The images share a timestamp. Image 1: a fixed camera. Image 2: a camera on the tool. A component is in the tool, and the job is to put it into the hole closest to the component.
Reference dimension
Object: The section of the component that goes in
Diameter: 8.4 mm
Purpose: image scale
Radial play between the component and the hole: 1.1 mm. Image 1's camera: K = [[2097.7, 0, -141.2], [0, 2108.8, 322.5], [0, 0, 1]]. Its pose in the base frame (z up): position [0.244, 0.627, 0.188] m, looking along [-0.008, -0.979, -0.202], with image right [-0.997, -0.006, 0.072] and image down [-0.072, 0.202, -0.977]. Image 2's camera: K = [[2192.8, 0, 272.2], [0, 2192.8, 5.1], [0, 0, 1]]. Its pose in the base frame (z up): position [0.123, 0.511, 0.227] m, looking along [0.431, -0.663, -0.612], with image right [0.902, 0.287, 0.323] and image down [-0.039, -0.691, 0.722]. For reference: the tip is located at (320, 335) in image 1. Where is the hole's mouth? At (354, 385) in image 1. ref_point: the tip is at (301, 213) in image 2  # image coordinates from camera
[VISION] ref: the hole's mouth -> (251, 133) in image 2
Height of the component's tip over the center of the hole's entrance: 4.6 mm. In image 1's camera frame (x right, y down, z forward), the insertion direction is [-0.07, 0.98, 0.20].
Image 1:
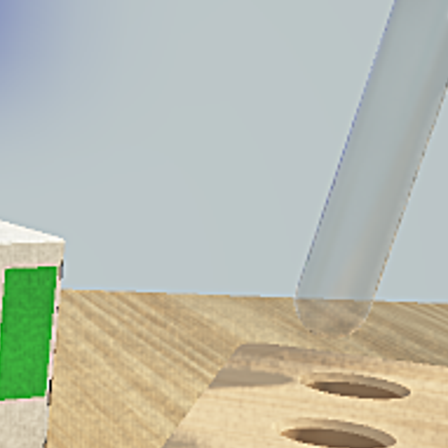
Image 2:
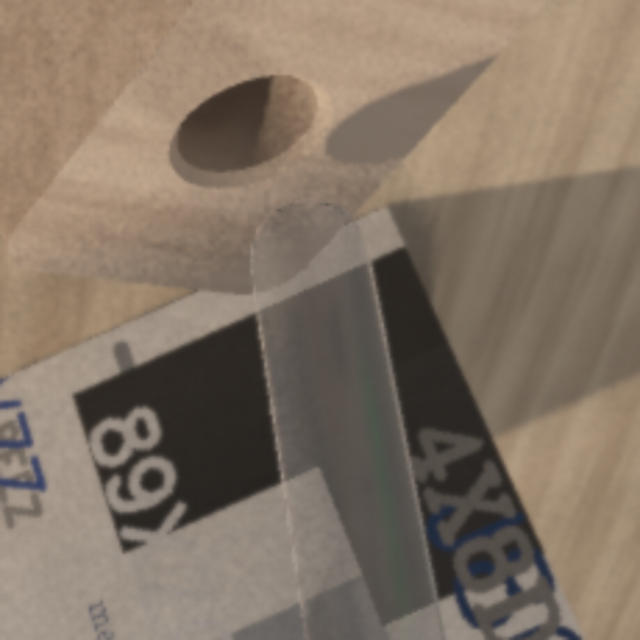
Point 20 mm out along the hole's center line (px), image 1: (376, 205)
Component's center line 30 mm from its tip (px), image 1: (410, 75)
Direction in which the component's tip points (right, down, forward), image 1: [-0.28, 0.94, 0.20]
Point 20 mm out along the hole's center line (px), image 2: (349, 366)
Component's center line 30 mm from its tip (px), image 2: (367, 592)
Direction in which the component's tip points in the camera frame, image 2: [-0.13, -0.71, 0.69]
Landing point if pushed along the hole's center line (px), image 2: (280, 164)
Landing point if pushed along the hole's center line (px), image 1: (315, 375)

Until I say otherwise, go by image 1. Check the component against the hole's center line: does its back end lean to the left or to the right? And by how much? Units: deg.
Right, 12°

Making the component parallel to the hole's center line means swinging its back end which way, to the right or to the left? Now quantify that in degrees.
Left, 12°

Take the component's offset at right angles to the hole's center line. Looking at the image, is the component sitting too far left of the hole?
Yes

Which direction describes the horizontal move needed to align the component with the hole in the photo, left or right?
Right

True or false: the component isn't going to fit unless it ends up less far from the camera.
True

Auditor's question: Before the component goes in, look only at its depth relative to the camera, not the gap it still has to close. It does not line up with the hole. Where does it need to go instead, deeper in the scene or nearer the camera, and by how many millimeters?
Nearer the camera, 2.8 mm

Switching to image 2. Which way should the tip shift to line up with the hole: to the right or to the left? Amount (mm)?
Left, 1.0 mm

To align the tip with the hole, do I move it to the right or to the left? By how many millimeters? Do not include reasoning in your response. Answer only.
Left, 1.0 mm
